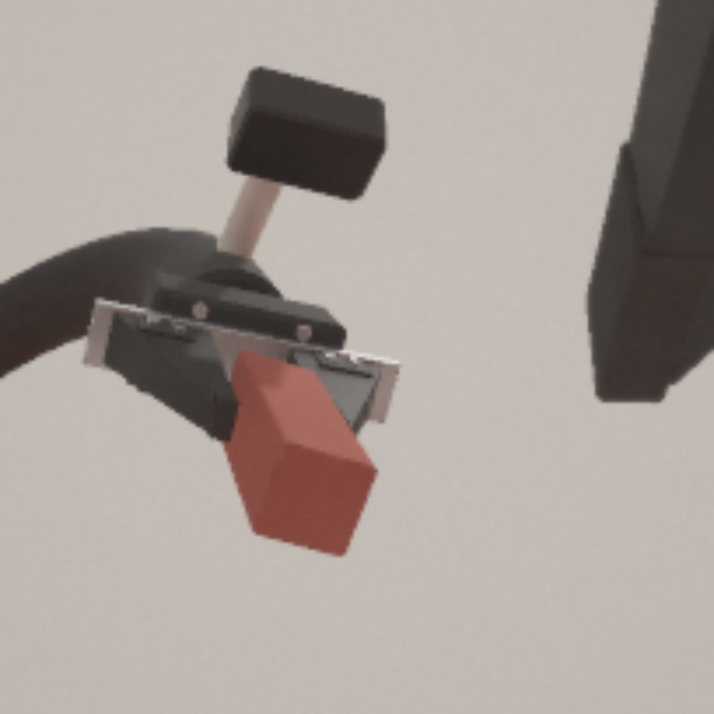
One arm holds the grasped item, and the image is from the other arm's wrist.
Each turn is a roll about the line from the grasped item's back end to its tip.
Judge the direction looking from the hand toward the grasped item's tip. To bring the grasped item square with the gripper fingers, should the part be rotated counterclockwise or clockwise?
Clockwise
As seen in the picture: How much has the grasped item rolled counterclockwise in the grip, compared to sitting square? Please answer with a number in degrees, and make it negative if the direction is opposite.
-6
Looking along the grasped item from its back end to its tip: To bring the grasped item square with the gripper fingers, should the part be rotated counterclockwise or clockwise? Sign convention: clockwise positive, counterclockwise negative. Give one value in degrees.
+6
